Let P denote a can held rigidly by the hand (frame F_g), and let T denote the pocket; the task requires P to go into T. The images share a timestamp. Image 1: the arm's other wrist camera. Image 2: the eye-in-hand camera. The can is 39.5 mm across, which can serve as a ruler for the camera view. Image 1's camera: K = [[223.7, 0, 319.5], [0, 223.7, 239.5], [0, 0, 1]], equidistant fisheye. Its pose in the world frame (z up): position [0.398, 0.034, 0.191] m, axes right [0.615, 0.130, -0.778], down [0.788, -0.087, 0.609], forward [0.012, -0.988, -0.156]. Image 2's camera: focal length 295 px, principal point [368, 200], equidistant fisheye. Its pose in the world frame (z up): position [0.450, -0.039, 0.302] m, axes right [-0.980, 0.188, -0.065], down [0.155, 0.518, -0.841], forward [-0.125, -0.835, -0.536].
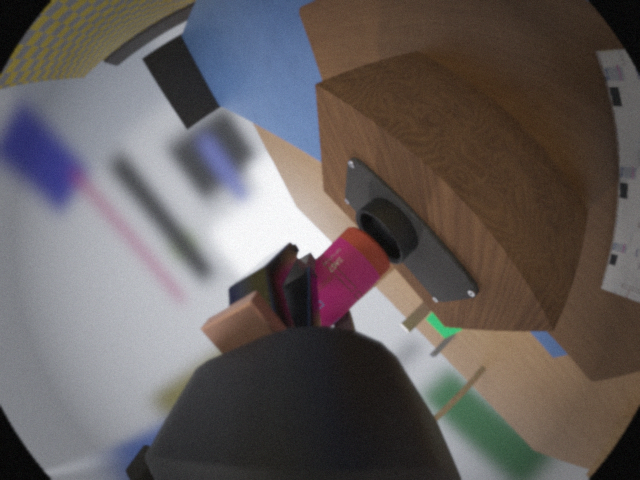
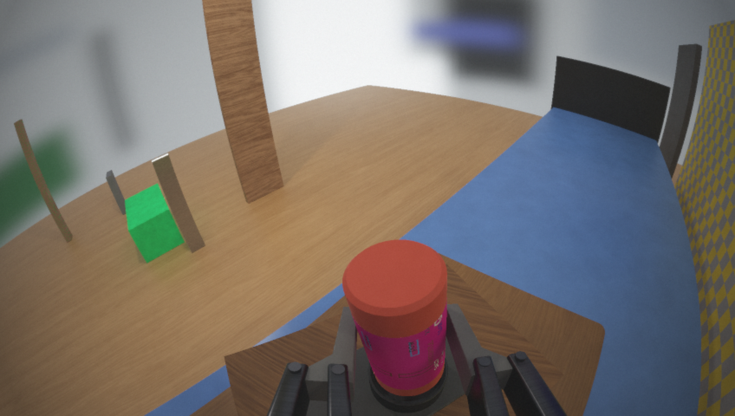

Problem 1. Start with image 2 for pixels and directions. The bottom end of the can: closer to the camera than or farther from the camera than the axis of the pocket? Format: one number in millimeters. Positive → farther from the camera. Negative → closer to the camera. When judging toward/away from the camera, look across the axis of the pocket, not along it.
-2
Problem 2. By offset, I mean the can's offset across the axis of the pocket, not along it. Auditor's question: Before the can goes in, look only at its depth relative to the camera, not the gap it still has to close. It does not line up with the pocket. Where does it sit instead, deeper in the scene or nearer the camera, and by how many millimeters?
Nearer the camera, 2 mm
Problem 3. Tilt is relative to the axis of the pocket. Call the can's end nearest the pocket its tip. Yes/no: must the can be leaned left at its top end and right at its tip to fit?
no
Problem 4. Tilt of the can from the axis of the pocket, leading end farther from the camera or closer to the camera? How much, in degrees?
1° closer
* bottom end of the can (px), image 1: [370, 246]
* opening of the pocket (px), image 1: [377, 238]
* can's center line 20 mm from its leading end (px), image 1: [349, 267]
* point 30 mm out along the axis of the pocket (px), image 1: [345, 266]
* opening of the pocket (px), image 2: [408, 369]
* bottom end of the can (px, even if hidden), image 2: [409, 366]
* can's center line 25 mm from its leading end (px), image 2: [405, 344]
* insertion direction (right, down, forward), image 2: [0.07, 0.84, 0.54]
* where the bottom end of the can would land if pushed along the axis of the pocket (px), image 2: [408, 371]
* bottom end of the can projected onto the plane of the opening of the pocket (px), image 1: [378, 238]
